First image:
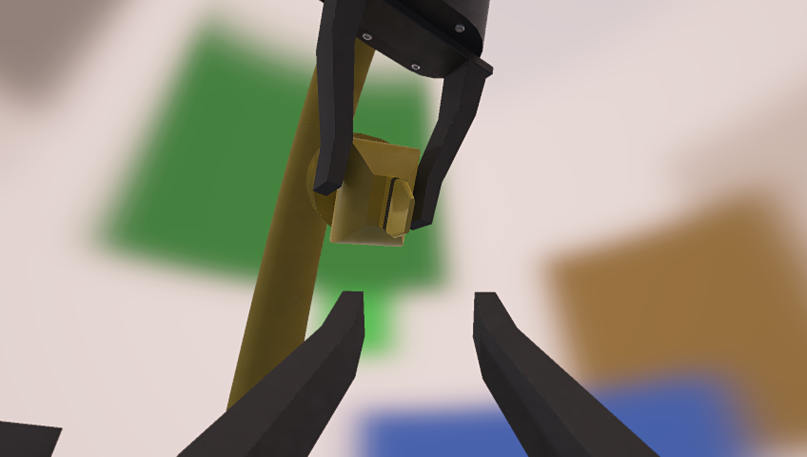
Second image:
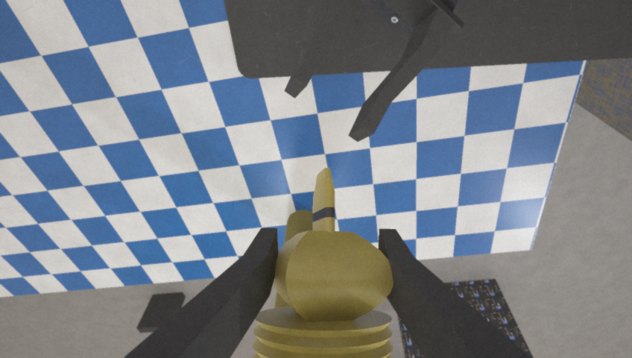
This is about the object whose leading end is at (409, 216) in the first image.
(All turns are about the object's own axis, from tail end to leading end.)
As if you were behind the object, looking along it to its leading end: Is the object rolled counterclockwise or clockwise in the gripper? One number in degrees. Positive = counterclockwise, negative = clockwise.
-15
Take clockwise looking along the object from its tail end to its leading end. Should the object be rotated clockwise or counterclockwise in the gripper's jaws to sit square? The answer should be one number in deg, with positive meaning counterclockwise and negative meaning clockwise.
15
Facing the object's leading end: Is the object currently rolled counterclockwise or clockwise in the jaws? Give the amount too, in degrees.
counterclockwise, 15 degrees
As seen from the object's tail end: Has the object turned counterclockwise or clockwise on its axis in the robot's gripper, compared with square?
clockwise
